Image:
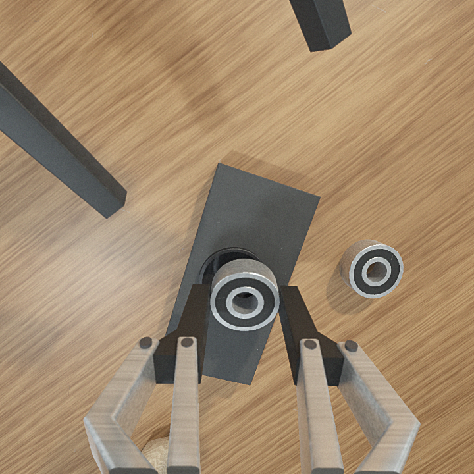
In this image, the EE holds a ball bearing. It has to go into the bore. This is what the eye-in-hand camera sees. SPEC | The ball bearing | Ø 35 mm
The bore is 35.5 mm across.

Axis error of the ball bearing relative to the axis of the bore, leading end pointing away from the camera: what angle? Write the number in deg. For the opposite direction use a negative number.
-9
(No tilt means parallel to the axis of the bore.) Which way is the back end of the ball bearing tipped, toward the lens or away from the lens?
Away from the lens
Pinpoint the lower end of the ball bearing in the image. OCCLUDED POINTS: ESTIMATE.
(244, 287)
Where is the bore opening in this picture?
(233, 282)
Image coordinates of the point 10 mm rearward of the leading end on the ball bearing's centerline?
(244, 298)
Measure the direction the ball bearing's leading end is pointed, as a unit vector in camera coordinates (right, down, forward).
[0.00, -0.39, 0.92]
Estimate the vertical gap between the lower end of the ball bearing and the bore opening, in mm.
8.7
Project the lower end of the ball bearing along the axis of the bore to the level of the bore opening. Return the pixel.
(242, 281)
